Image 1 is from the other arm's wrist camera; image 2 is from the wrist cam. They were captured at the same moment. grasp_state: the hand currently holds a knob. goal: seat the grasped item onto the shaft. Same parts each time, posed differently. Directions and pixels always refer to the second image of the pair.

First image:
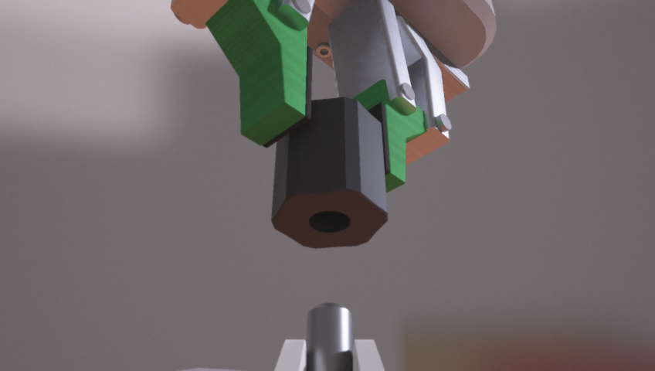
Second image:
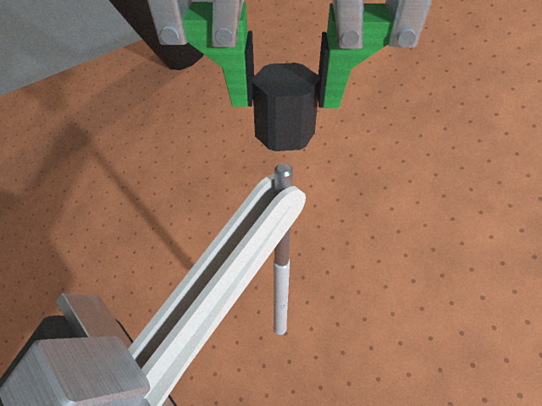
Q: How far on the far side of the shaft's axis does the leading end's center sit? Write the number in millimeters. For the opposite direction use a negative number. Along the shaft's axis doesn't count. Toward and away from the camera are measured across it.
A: 0.0
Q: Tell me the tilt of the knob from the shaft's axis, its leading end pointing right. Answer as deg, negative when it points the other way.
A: 0
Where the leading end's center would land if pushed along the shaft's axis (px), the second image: (283, 167)
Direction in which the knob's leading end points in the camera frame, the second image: [0.01, 0.67, 0.74]

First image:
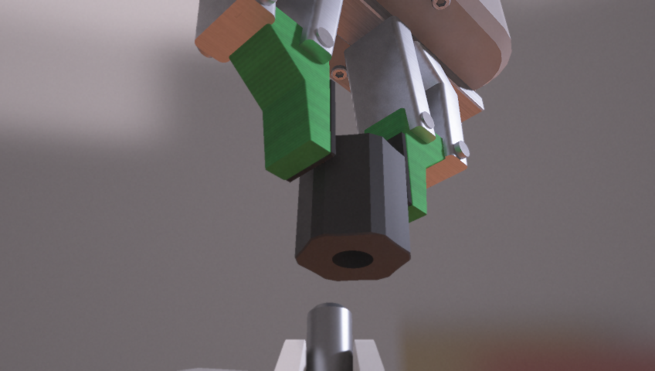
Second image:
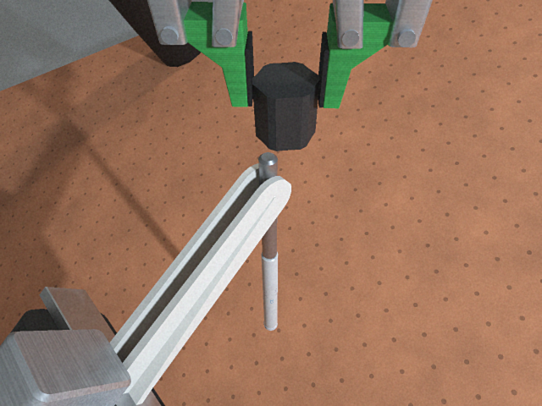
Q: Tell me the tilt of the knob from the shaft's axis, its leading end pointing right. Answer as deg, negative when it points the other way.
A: 1
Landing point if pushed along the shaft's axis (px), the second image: (284, 156)
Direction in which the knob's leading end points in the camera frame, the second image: [0.02, 0.64, 0.77]

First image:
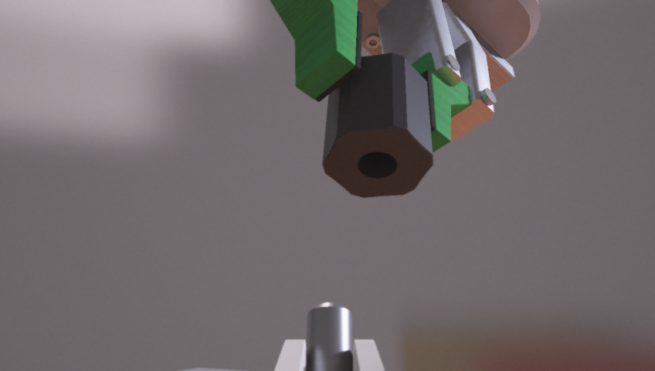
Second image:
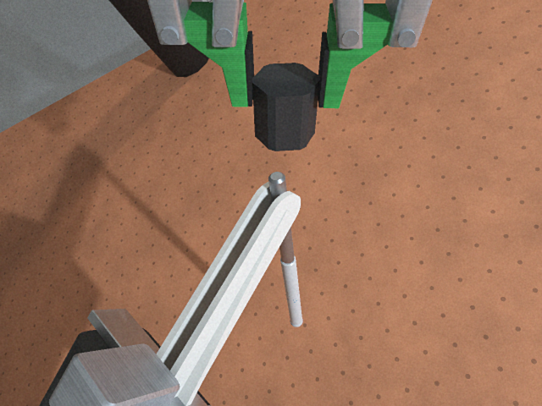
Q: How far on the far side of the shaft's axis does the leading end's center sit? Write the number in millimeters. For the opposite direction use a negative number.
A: -7.9
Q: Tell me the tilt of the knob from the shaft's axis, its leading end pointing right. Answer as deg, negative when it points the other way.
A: -6
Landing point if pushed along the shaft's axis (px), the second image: (290, 187)
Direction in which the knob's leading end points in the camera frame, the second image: [0.01, 0.67, 0.74]

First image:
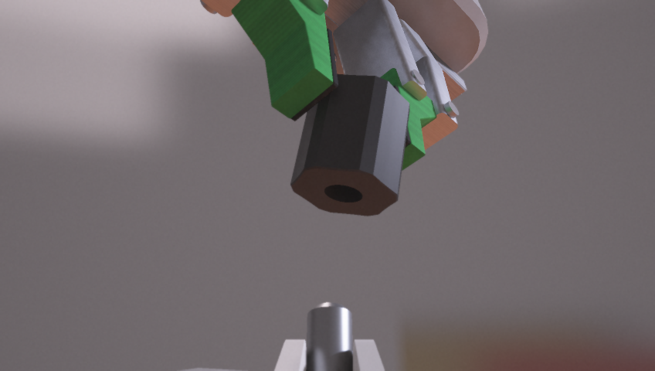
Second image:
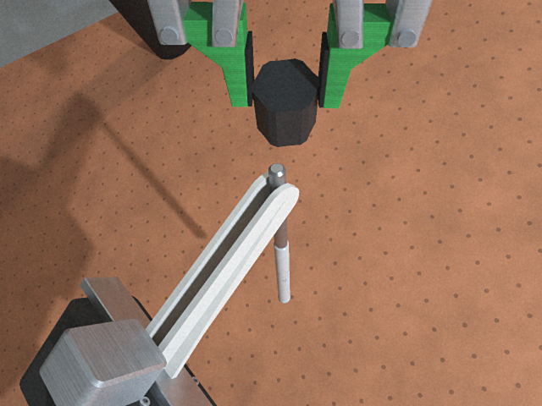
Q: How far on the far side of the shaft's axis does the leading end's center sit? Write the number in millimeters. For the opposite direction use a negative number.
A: 0.2
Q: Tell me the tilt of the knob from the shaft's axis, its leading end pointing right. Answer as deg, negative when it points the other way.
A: 0
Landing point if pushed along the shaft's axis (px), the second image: (287, 167)
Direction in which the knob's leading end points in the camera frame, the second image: [0.04, 0.37, 0.93]

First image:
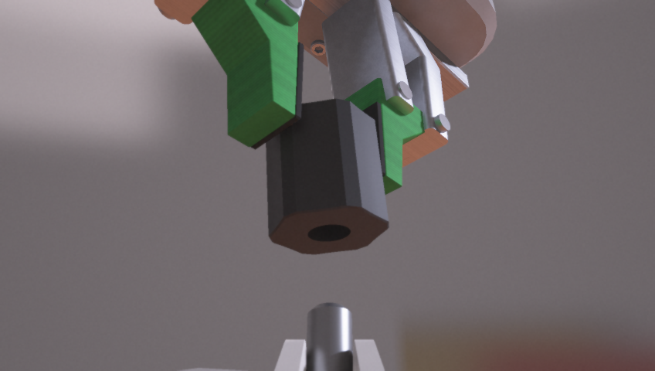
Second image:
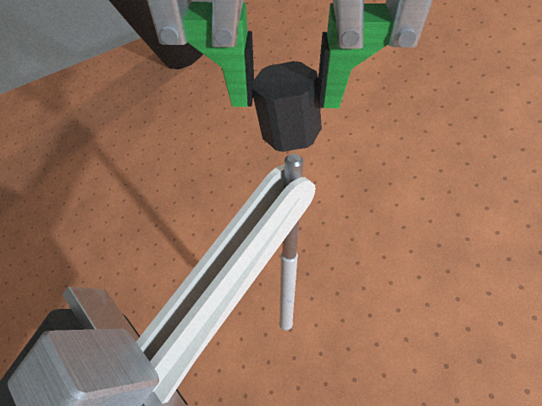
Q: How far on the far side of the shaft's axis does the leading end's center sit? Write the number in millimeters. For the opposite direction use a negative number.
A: -1.3
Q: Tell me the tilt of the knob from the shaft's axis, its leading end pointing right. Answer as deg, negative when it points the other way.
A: 8
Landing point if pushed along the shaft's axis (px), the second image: (290, 160)
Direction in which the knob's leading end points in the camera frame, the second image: [0.15, 0.64, 0.75]
